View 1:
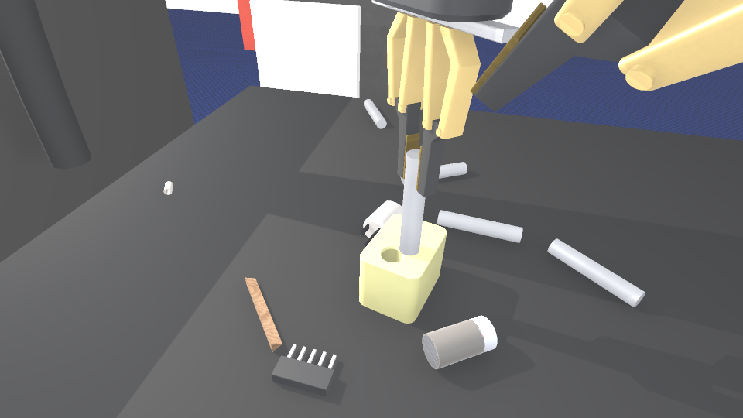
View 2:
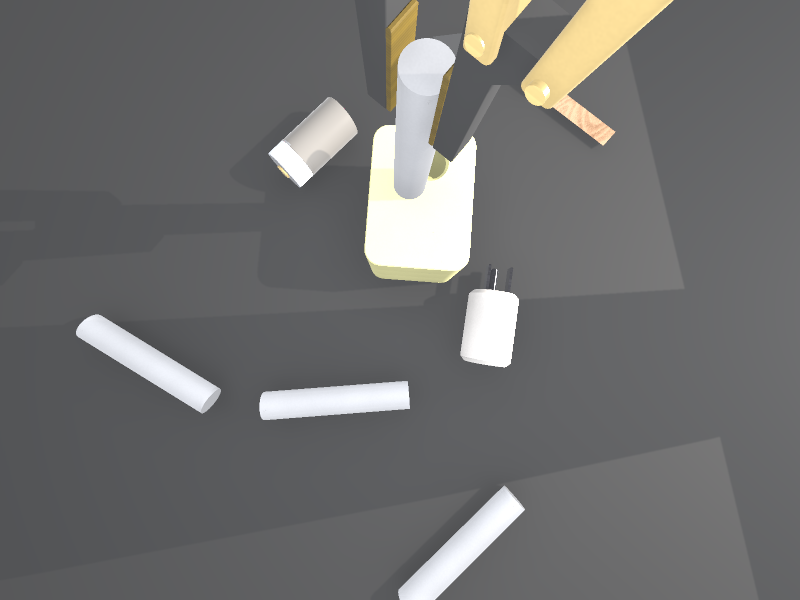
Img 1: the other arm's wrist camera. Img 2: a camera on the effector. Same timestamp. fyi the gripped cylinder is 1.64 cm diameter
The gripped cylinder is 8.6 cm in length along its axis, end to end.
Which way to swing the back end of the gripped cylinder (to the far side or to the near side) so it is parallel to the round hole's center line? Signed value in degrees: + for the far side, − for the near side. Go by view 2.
1

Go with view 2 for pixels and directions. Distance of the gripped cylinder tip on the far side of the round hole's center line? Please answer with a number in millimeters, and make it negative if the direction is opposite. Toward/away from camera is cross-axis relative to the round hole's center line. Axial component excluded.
-12.8
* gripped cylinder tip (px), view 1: (409, 249)
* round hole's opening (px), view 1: (392, 254)
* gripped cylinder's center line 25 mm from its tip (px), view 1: (411, 224)
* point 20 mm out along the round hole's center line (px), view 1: (394, 235)
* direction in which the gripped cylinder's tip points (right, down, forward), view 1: [-0.02, 0.82, 0.57]
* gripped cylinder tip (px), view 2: (409, 183)
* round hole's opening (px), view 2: (429, 162)
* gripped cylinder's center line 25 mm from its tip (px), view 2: (412, 162)
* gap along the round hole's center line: 0.3 mm
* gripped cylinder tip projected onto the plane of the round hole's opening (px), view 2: (409, 183)
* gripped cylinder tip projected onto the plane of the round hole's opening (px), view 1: (409, 249)

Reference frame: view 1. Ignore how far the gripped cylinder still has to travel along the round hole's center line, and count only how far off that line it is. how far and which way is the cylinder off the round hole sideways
13.1 mm right
